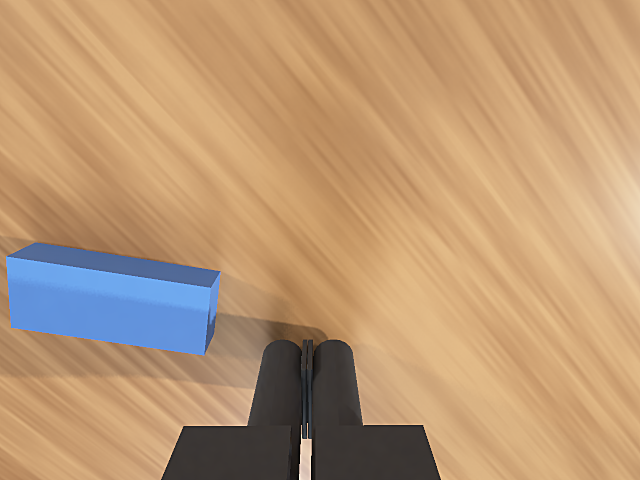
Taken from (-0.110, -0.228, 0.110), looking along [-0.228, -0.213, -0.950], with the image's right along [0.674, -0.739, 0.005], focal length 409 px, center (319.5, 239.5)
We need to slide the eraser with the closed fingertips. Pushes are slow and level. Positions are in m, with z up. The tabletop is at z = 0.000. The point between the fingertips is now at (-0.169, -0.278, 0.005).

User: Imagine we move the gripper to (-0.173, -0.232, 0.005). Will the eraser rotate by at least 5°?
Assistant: Yes.

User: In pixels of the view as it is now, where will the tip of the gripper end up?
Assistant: (178, 288)

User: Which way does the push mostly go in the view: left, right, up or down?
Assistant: left

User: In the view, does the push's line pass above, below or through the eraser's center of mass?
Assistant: Above it

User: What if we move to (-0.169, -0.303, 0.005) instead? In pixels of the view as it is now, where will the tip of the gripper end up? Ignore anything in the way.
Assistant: (367, 417)
